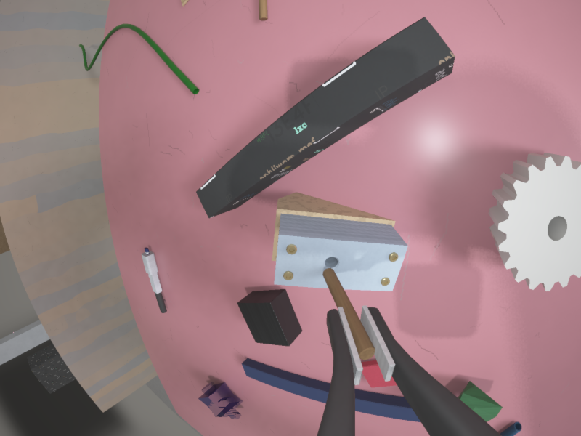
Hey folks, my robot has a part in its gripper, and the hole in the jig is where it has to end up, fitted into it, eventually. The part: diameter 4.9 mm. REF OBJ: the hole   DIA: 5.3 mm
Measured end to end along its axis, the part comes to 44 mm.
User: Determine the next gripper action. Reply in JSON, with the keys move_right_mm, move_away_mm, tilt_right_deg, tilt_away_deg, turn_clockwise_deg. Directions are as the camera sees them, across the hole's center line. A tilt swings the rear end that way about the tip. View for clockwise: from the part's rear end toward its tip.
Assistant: {"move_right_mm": 2.1, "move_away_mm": -2.6, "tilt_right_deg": -8, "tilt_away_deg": 1, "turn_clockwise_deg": 0}
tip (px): (328, 272)
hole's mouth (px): (331, 263)
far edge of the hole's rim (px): (332, 268)
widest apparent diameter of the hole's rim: 13 px
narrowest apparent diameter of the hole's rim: 11 px
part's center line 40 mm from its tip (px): (363, 344)
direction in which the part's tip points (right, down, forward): [-0.13, -0.33, 0.94]
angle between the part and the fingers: 10.1°
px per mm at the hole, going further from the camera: 2.1
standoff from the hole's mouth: 2.2 mm
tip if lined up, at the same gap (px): (332, 266)
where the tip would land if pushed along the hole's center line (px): (327, 269)
